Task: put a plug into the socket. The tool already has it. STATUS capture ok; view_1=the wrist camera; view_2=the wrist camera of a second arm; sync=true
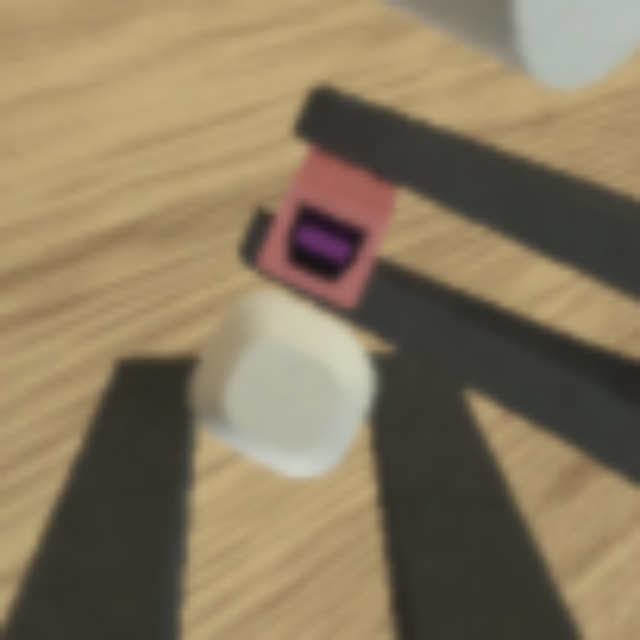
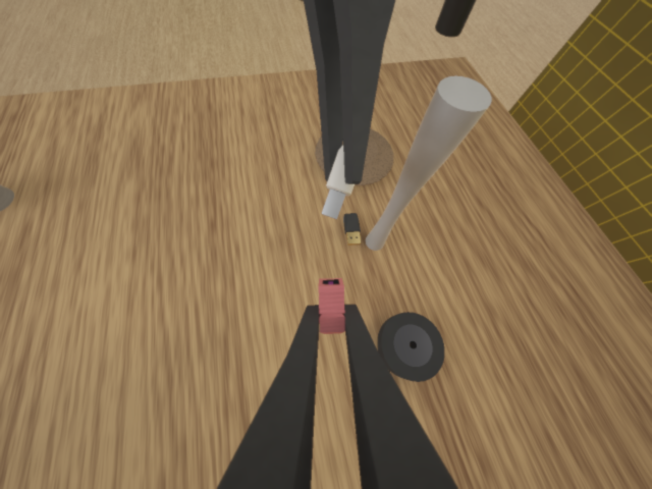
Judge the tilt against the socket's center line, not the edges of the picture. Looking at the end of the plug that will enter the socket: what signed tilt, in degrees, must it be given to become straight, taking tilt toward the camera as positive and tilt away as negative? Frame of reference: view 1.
21.3°
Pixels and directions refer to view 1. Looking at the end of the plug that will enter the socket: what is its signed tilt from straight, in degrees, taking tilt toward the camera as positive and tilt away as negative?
-21.3°
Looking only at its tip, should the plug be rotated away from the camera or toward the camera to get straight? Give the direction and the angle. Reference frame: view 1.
Toward the camera, 21.3°
